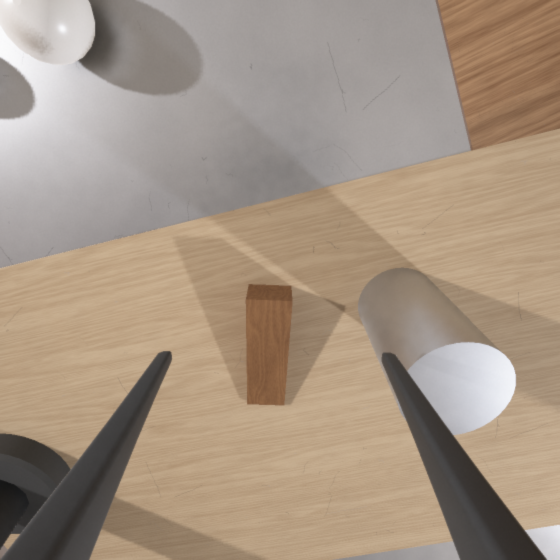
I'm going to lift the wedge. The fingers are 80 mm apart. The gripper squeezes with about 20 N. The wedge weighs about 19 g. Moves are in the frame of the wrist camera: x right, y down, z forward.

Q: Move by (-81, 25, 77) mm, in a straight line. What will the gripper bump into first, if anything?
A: Nothing

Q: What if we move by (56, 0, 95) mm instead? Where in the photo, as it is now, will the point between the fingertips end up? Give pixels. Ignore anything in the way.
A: (364, 325)

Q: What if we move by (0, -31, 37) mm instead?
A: (277, 276)

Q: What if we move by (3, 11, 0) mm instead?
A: (283, 386)

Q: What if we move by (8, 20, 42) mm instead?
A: (293, 378)
